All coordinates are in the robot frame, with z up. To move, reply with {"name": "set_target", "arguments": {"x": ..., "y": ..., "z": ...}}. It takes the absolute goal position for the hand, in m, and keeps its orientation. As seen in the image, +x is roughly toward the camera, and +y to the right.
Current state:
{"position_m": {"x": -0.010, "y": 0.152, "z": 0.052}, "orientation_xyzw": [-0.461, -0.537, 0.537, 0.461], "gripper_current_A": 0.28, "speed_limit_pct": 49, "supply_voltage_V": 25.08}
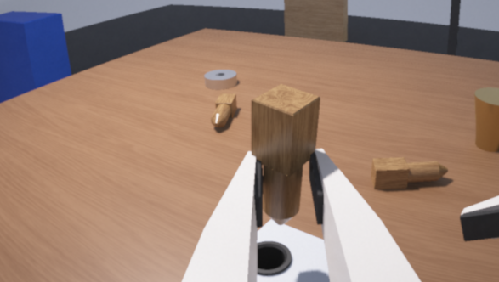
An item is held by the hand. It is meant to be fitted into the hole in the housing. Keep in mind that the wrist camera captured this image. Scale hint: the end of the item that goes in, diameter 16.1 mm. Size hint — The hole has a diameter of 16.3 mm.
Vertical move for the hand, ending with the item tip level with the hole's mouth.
{"name": "set_target", "arguments": {"x": -0.010, "y": 0.152, "z": 0.031}}
